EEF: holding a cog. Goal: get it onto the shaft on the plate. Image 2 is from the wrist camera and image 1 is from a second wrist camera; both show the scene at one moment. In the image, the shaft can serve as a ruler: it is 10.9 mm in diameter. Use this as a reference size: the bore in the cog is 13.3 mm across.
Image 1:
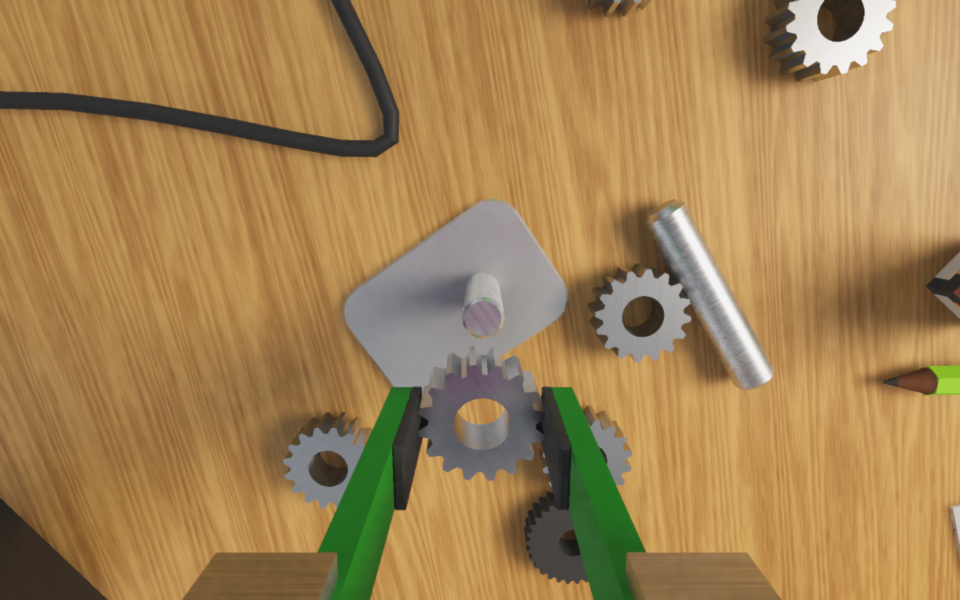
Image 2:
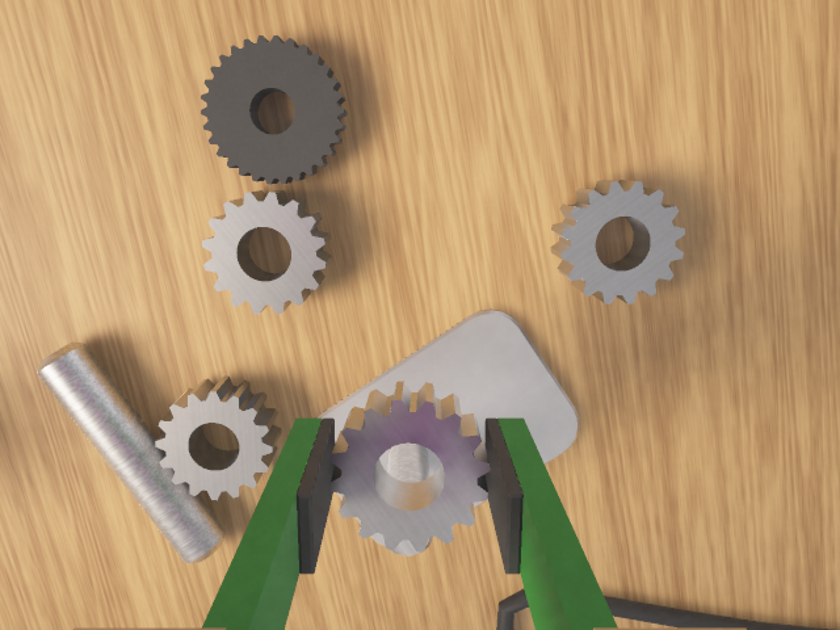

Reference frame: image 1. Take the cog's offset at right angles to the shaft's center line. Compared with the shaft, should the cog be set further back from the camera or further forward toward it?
Further forward
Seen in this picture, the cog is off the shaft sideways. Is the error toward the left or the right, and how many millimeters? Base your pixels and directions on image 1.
Toward the left, 0.6 mm
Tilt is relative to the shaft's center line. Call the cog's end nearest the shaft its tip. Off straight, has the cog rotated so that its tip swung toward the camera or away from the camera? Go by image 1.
Toward the camera
